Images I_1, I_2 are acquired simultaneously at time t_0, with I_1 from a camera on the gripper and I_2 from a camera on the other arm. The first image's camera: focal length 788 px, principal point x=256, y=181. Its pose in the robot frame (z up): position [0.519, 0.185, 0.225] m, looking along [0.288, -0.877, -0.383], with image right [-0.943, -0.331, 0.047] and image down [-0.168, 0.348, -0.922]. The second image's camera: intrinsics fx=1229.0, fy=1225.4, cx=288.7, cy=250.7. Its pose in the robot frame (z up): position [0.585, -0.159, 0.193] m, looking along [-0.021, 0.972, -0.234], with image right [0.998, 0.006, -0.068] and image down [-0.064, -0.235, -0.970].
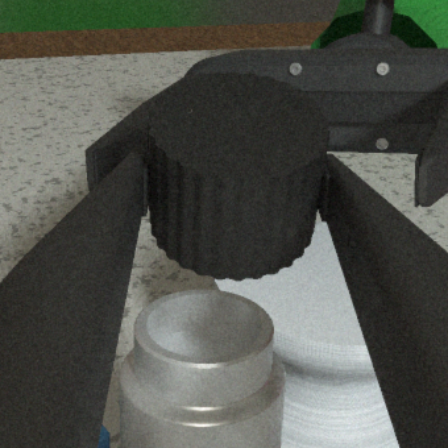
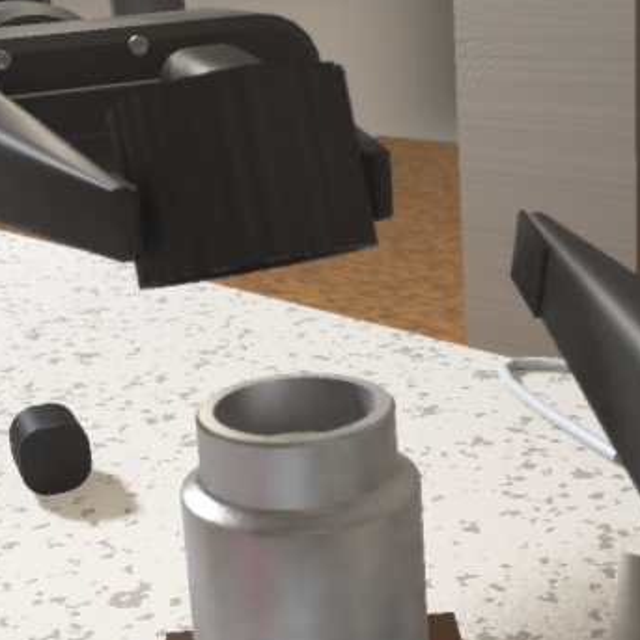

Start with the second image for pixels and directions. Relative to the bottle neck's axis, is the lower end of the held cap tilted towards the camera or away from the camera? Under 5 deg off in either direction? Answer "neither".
towards

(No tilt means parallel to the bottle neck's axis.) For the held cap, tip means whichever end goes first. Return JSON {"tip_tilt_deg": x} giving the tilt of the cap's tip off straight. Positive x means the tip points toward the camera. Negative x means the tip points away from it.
{"tip_tilt_deg": 16}

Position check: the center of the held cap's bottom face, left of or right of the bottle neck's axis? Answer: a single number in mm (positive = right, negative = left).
-4.1

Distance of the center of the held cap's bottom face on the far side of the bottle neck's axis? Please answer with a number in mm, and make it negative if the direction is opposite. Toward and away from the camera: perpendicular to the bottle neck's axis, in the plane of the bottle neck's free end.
-5.9

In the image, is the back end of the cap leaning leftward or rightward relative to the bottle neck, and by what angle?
Leftward, 7°

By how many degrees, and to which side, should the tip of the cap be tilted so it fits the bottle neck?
7° to the left

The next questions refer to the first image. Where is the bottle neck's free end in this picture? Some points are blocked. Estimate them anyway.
x=204, y=323

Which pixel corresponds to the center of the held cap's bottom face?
x=232, y=220

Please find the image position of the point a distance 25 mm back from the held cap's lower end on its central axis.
x=238, y=134

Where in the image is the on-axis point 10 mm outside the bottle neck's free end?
x=205, y=287

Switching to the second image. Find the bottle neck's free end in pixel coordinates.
x=294, y=404

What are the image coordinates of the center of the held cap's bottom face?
x=259, y=267

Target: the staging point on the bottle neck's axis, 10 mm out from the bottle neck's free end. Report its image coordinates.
x=290, y=348

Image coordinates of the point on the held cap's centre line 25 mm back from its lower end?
x=229, y=113

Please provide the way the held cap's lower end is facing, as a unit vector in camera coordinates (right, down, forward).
[0.19, 0.98, -0.05]

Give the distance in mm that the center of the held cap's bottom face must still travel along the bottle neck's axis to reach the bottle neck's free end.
25.7 mm

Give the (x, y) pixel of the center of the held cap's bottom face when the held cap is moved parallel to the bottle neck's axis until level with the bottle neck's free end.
x=270, y=419

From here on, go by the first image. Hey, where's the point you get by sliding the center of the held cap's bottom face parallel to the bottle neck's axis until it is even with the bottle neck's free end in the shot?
x=228, y=314

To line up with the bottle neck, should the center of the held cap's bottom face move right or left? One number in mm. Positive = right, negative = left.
-5.8

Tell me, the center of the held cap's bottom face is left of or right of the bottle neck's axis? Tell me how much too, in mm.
right, 5.8 mm

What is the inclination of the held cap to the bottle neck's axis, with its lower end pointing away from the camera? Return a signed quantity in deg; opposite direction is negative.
18

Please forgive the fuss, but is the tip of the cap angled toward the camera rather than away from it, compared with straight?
No
